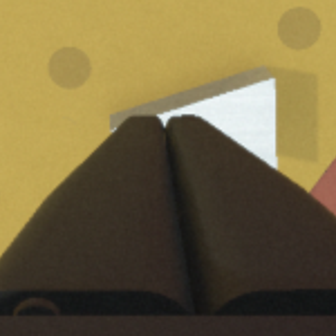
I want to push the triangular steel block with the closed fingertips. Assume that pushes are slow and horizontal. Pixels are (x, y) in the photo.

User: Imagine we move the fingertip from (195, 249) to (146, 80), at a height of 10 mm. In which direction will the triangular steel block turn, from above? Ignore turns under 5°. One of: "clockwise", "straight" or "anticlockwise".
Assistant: clockwise

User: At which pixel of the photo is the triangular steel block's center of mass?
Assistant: (216, 118)
